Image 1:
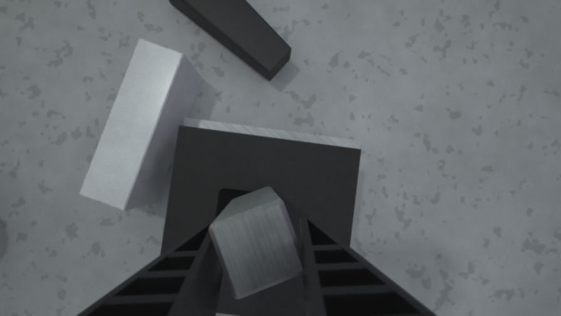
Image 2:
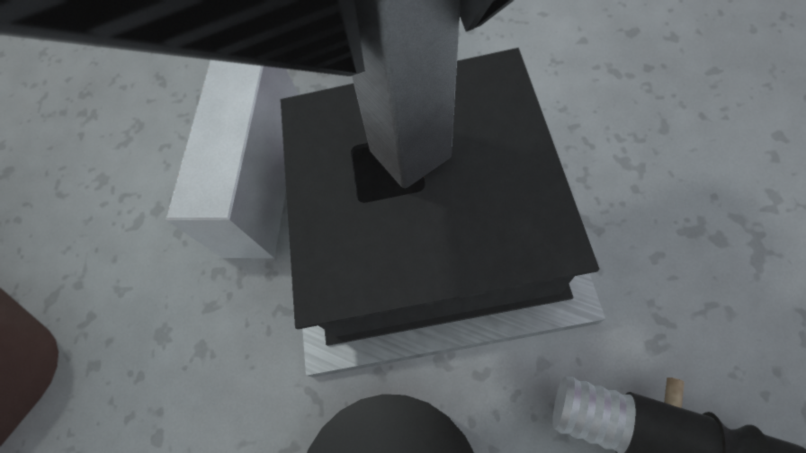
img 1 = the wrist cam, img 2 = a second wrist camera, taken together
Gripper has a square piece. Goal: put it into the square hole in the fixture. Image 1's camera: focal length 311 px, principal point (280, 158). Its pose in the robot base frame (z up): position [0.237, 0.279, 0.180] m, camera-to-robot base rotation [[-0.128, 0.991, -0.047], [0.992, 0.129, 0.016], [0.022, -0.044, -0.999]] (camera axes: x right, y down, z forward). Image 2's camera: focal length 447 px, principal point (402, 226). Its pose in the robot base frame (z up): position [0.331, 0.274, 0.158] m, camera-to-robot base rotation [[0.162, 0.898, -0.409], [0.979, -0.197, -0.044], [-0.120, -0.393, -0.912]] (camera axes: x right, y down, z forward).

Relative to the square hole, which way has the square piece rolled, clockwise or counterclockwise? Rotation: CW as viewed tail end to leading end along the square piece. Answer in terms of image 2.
counterclockwise
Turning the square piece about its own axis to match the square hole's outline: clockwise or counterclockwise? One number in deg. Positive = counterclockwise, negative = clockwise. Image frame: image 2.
-27
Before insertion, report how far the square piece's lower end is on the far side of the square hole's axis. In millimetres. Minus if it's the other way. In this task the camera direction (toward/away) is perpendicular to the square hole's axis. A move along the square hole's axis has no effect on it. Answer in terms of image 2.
2
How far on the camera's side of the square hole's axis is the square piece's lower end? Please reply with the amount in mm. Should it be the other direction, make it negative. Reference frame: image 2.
-2
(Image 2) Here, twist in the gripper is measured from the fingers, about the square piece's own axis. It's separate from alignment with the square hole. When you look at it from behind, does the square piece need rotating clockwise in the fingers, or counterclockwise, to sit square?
clockwise
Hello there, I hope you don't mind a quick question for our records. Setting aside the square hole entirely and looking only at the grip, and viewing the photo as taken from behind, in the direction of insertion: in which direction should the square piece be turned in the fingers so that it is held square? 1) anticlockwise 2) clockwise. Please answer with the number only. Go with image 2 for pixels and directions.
2
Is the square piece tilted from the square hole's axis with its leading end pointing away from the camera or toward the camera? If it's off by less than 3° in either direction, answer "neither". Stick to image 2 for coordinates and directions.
neither
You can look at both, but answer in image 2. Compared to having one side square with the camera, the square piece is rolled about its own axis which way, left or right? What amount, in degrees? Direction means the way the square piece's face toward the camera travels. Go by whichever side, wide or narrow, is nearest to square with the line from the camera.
right, 33°
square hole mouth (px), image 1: (239, 213)
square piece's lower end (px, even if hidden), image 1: (257, 212)
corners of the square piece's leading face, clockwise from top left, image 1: (233, 201), (268, 188), (281, 223), (246, 236)
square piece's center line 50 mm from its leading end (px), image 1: (258, 236)
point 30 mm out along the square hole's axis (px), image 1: (230, 225)
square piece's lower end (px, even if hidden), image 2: (410, 154)
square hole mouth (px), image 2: (386, 167)
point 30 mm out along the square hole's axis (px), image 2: (368, 105)
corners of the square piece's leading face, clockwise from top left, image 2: (373, 150), (415, 123), (448, 157), (405, 186)
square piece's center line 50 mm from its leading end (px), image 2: (397, 17)
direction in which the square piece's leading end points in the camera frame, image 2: [0.07, 0.41, 0.91]
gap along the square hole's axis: 2 mm
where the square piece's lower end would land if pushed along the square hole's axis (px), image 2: (411, 157)
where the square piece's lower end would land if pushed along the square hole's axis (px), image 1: (257, 211)
